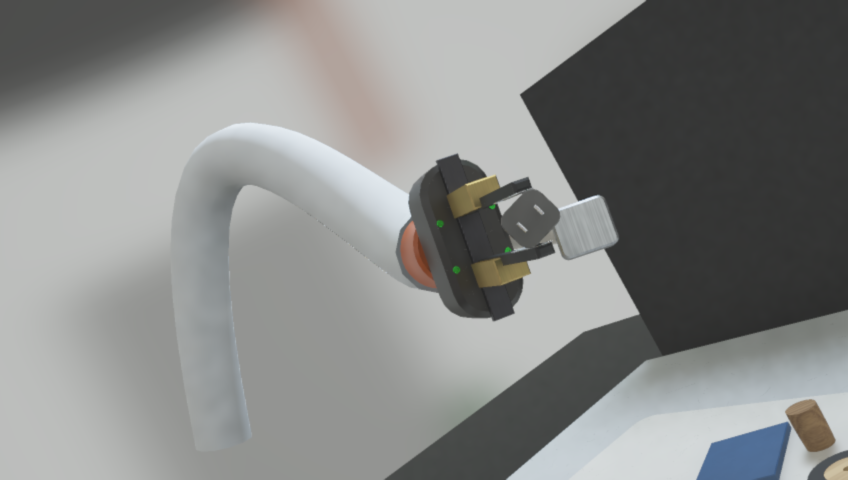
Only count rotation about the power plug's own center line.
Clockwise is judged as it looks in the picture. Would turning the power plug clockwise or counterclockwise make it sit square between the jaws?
clockwise
